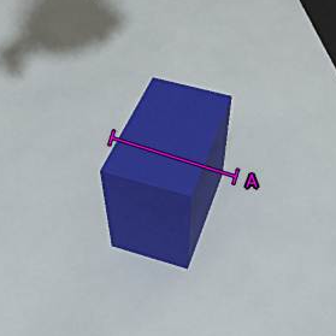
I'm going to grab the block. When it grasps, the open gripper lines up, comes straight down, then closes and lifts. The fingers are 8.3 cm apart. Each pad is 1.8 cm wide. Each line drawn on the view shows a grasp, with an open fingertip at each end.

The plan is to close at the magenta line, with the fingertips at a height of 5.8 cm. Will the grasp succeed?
Yes.
